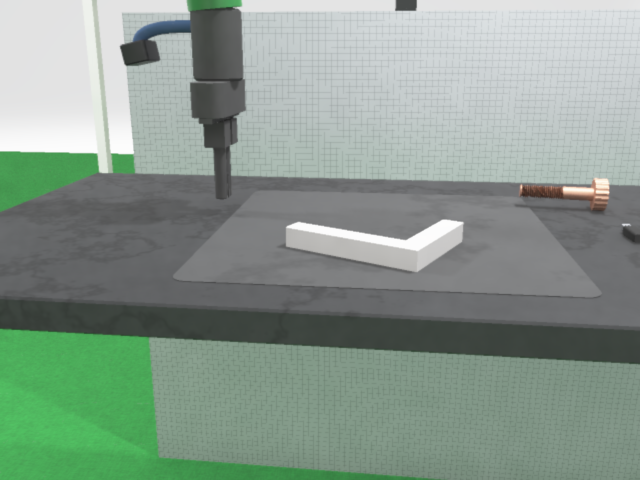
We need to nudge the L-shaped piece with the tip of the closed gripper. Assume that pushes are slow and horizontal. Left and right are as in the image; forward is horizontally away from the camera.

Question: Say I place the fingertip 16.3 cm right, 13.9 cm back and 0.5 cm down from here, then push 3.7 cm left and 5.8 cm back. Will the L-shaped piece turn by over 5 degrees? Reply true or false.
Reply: true
